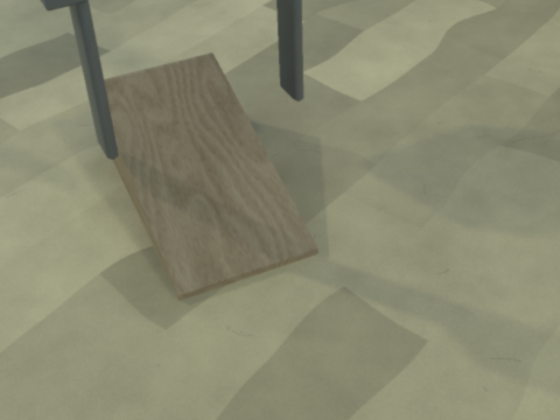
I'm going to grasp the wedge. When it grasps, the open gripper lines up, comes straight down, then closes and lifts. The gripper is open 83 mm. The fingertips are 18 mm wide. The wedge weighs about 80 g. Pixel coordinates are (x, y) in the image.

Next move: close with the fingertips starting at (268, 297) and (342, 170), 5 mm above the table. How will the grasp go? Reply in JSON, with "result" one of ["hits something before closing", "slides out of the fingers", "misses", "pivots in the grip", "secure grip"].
{"result": "slides out of the fingers"}
